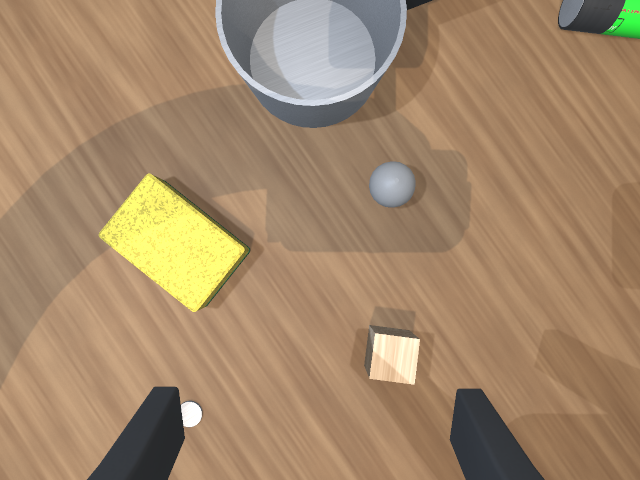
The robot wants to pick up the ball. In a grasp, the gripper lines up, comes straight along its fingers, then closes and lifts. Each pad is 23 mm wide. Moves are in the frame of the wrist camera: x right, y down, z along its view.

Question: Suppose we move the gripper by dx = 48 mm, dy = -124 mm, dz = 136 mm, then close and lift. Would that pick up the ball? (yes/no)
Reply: no

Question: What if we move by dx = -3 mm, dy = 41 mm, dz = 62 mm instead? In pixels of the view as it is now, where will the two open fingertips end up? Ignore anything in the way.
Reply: [221, 440] and [404, 441]

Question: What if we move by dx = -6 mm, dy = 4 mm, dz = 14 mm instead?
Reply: [179, 408] and [424, 409]

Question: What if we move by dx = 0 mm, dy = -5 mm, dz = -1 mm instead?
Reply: [181, 399] and [453, 400]

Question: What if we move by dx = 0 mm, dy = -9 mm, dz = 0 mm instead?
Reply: [182, 388] and [452, 389]

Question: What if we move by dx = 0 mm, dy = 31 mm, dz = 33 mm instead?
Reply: [209, 452] and [426, 453]
